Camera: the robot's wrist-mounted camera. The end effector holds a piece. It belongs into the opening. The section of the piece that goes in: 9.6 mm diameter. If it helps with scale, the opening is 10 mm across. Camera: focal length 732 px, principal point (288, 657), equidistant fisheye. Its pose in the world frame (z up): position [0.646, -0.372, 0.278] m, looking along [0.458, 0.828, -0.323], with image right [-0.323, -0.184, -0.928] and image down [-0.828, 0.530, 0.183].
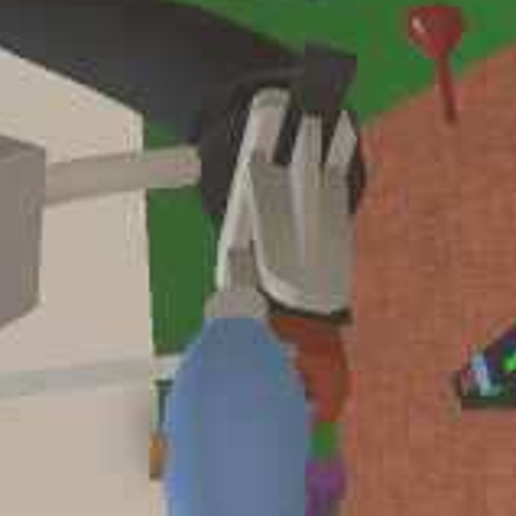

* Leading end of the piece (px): (236, 306)
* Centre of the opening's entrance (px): (297, 395)
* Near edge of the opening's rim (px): (296, 375)
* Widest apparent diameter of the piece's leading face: 59 px
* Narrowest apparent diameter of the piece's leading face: 42 px
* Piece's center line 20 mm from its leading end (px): (236, 401)
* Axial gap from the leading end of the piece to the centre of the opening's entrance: 19.0 mm
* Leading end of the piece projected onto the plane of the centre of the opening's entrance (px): (238, 254)
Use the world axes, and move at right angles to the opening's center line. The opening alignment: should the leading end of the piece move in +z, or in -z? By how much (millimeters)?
15.5 mm -z
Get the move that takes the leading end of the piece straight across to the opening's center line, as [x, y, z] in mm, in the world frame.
[-4.8, 30.1, -15.5]
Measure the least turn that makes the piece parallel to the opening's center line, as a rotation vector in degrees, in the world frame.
[3, 2, 10]
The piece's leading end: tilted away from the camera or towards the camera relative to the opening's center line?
Towards
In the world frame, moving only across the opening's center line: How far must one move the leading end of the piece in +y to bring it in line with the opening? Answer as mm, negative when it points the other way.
30.1
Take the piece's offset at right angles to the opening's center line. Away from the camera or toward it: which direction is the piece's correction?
Away from the camera.
